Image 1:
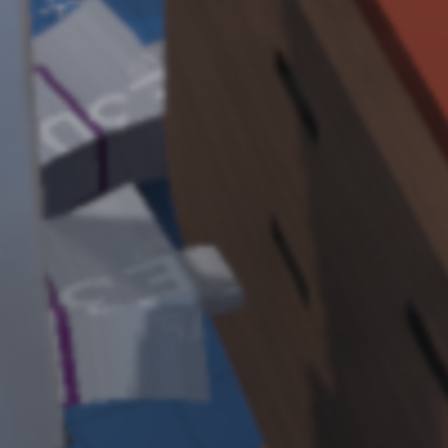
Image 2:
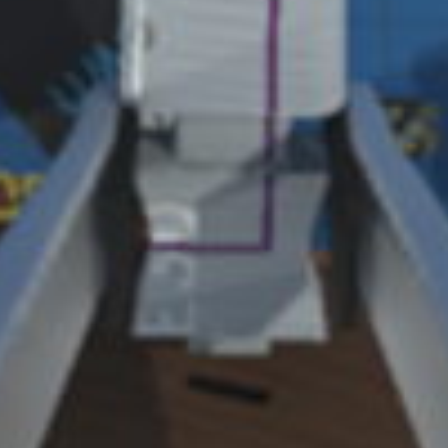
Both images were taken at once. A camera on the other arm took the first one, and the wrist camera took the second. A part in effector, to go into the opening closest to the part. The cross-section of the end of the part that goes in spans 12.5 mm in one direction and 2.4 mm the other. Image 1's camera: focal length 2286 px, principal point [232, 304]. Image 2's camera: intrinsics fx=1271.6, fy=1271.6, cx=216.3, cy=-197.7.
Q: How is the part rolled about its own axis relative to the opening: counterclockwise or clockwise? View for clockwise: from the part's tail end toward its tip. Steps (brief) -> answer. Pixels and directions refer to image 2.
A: Across its tip, its midline runs from [190, 347] to [267, 349]
Matched to the opening, that would run from [192, 340] to [265, 356]
So it's rolled about 18° counterclockwise
=> counterclockwise
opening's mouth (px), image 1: [289, 260]
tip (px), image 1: [228, 275]
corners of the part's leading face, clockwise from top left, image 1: [212, 244], [242, 289], [244, 308], [214, 262]
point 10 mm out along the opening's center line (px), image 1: [203, 278]
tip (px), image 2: [228, 348]
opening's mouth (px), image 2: [227, 389]
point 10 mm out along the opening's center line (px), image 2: [227, 333]
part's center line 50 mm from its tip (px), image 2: [233, 48]
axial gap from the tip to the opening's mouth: 7.1 mm
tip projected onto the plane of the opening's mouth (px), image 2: [228, 388]
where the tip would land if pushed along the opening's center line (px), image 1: [289, 262]
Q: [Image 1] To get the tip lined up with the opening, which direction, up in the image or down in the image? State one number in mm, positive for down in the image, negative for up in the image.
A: -0.2
